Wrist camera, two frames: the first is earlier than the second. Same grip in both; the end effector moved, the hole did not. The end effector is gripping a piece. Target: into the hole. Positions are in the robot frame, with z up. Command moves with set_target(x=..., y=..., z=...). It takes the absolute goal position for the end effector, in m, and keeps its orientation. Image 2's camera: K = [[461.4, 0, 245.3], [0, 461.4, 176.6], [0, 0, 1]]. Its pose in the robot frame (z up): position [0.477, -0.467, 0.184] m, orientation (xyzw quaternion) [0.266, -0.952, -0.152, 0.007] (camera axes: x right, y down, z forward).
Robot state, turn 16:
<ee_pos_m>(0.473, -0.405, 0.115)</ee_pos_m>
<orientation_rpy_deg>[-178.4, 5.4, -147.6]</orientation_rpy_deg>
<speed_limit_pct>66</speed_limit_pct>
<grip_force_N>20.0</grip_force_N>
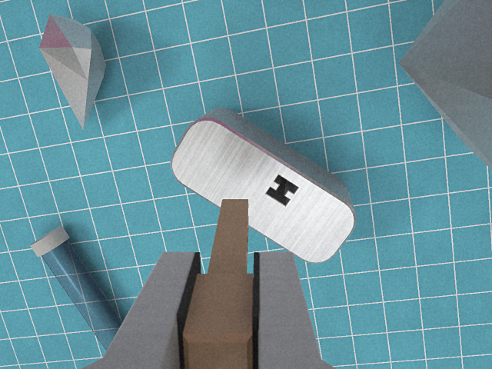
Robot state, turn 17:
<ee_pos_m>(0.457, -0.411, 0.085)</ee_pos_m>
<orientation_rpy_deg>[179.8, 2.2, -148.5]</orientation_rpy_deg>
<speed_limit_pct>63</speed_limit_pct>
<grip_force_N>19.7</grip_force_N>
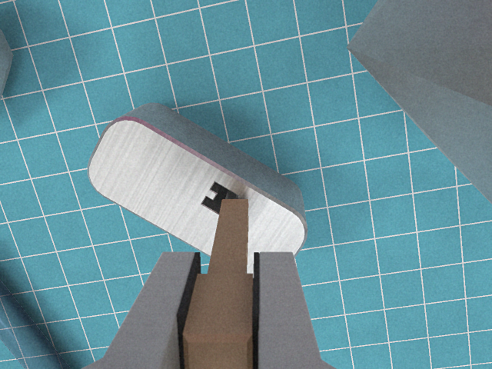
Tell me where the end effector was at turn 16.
(0.473, -0.405, 0.115)
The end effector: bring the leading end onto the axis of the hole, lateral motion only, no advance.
set_target(x=0.463, y=-0.411, z=0.085)
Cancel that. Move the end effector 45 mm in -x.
set_target(x=0.412, y=-0.411, z=0.085)
